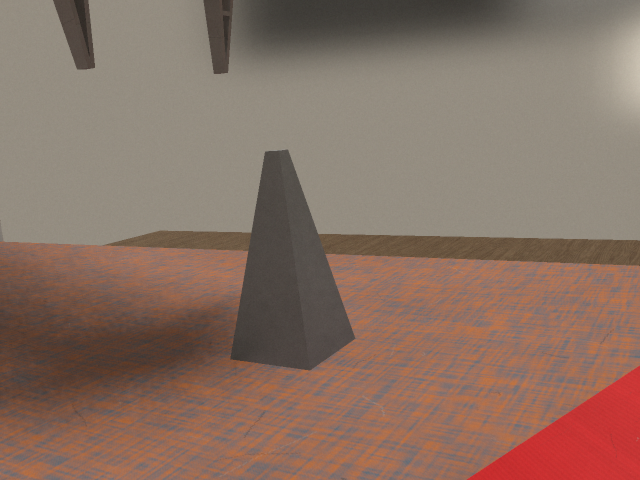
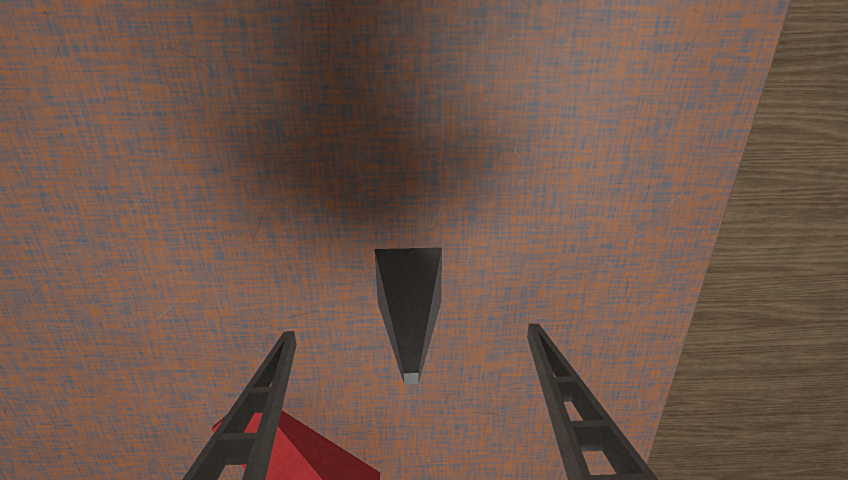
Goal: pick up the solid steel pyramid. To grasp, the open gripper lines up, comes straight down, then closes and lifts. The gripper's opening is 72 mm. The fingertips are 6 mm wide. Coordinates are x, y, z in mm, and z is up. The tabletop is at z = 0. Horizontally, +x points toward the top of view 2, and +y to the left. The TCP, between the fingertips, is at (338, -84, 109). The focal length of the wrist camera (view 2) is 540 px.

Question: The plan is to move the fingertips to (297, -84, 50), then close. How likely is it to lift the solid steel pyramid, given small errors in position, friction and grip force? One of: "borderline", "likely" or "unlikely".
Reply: borderline
